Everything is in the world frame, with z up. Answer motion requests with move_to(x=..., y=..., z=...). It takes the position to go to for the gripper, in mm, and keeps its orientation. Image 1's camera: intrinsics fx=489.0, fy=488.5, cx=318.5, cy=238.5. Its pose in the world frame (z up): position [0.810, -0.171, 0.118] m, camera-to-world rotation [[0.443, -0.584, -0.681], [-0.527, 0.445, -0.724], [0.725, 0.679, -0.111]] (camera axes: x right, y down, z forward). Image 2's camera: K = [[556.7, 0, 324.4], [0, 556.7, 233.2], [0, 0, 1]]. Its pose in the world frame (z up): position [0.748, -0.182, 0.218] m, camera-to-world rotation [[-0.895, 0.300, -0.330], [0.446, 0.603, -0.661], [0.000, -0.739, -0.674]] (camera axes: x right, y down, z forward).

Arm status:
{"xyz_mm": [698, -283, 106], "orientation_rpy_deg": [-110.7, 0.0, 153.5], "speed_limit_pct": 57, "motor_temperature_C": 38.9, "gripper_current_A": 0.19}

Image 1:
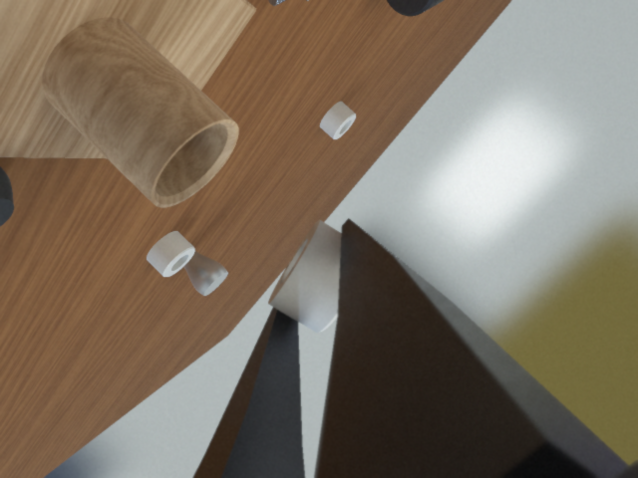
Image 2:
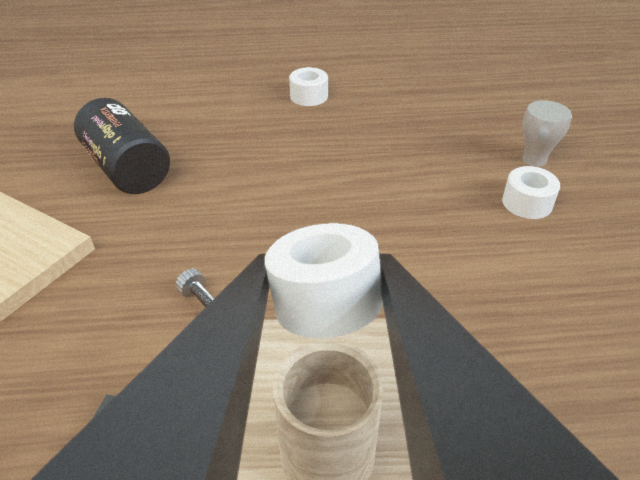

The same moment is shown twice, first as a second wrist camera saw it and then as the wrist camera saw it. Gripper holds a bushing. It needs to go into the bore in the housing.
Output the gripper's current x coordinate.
698 mm

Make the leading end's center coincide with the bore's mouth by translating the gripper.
move_to(x=697, y=-285, z=62)
